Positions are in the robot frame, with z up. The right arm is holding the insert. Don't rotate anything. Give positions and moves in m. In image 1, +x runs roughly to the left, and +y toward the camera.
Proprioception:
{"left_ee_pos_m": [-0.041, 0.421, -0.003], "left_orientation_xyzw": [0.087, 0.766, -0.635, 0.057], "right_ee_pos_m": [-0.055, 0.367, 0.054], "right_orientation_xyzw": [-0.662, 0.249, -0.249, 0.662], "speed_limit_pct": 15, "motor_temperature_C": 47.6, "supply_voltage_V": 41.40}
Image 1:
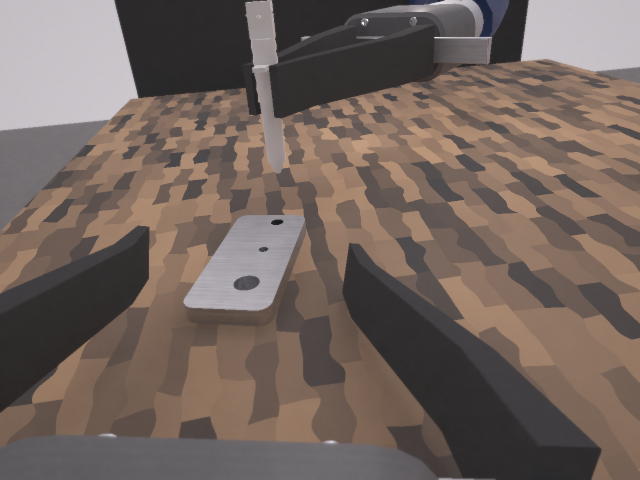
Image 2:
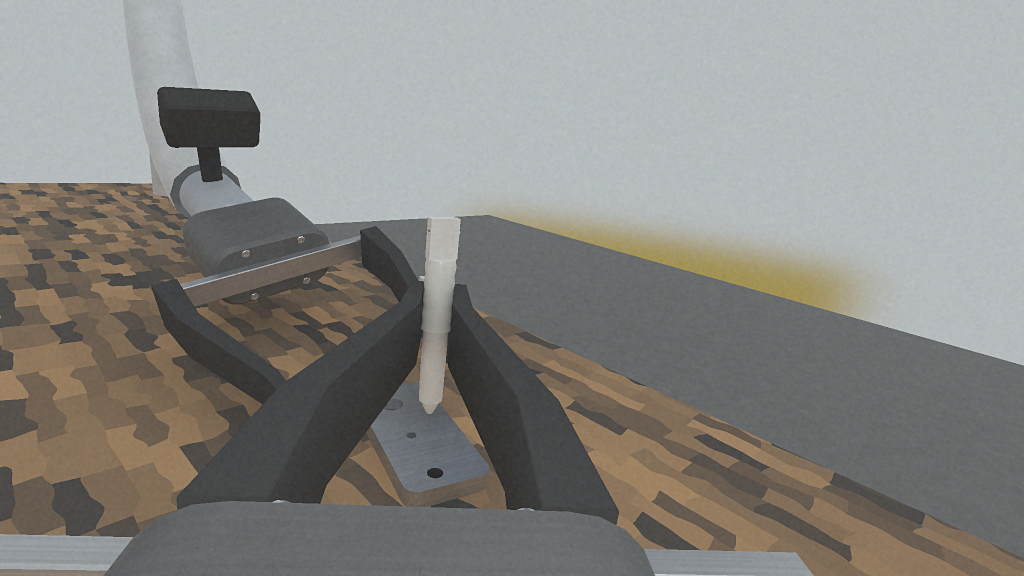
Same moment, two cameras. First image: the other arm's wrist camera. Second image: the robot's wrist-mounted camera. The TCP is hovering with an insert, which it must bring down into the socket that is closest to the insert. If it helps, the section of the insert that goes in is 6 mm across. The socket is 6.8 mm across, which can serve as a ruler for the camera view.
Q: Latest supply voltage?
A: 41.40 V

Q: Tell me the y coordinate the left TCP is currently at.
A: 0.421

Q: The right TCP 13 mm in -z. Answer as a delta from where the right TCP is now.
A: [0.000, 0.000, -0.013]
